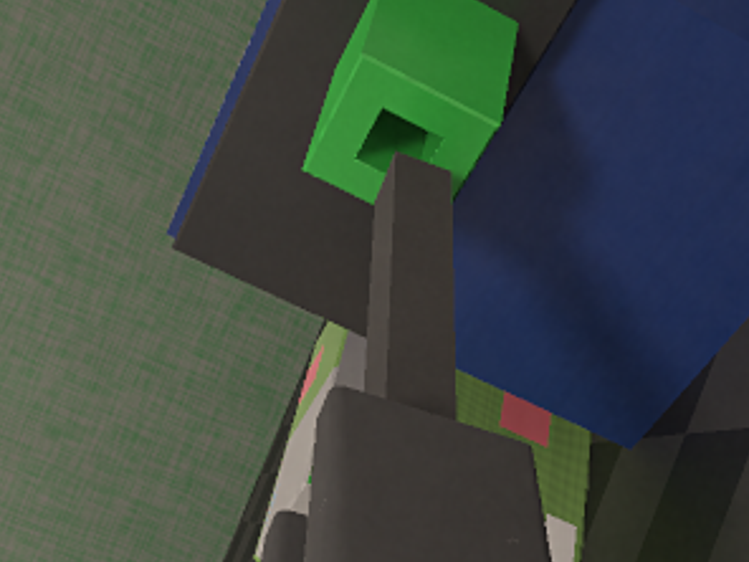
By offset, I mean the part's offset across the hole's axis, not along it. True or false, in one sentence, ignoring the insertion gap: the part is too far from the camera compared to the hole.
True, it is too far from the camera.

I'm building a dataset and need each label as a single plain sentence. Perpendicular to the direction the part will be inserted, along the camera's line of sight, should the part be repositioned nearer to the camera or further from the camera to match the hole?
It should be repositioned nearer to the camera.

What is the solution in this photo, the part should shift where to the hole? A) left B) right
A

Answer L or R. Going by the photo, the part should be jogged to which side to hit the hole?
L

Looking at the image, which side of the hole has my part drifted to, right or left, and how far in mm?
Right, 3 mm

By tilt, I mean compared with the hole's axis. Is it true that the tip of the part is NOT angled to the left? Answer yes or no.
no

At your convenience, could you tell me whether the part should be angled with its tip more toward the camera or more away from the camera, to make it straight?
Toward

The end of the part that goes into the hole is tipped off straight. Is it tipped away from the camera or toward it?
away

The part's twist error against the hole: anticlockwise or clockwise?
The twist error is anticlockwise.

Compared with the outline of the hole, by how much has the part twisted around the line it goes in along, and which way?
Anticlockwise, 5.0°.

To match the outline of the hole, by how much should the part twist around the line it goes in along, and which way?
Clockwise, 5.0°.
